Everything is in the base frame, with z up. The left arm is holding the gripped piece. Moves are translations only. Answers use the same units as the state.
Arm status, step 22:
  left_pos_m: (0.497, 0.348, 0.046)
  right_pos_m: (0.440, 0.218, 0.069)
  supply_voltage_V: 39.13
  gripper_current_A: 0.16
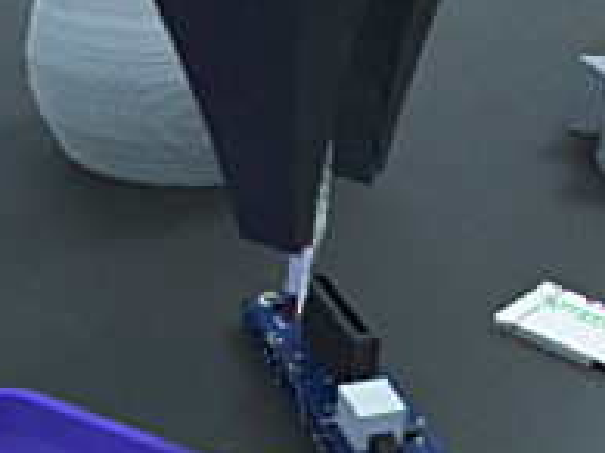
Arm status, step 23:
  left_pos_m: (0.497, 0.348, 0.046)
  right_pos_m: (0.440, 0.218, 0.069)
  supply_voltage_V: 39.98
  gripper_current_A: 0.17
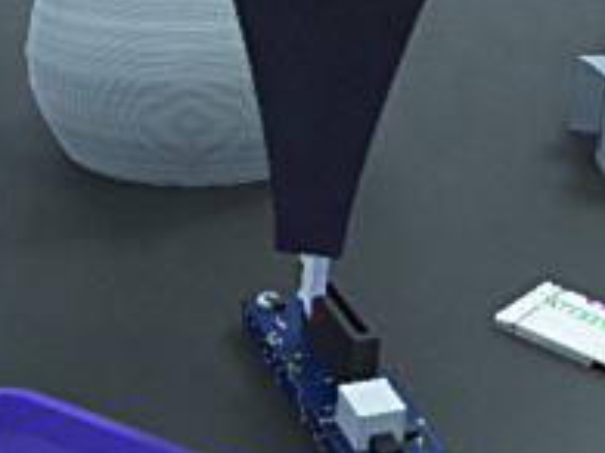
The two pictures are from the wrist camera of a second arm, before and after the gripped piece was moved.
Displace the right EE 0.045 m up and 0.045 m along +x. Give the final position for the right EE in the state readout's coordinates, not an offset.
(0.485, 0.218, 0.114)
